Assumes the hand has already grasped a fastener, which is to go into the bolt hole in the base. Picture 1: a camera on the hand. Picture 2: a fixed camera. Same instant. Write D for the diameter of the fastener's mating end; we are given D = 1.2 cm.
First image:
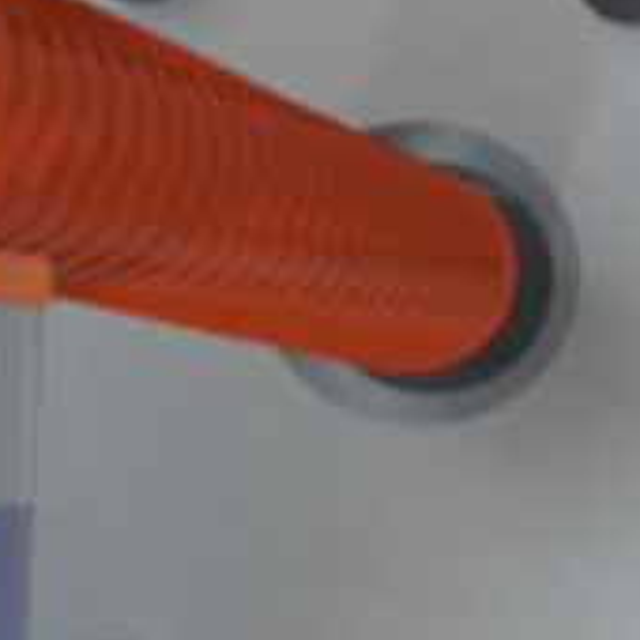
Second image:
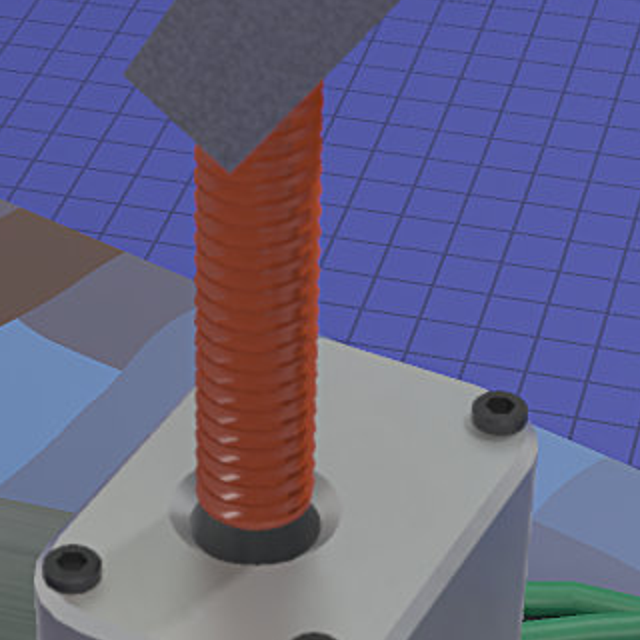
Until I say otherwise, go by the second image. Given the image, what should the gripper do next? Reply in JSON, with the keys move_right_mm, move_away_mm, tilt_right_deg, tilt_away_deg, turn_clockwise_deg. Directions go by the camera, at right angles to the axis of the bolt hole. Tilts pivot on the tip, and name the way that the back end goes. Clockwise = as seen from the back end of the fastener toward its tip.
{"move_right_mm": 0.0, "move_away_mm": 0.0, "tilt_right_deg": 0, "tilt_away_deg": 0, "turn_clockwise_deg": 0}
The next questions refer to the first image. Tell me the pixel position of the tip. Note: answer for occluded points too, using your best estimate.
(409, 270)
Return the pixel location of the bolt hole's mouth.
(419, 273)
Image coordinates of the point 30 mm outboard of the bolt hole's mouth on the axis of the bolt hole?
(191, 192)
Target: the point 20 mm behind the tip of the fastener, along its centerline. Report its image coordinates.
(265, 220)
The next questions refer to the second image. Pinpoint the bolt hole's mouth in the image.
(254, 508)
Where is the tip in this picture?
(254, 495)
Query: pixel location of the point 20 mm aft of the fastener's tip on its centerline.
(256, 333)
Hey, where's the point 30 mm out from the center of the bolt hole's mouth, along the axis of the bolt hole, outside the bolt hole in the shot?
(256, 262)
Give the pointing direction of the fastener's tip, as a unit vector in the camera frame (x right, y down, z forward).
[0.03, 0.80, 0.60]
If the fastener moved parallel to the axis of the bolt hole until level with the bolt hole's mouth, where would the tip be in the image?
(254, 508)
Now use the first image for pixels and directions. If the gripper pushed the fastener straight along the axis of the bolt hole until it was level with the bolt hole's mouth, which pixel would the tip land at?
(420, 273)
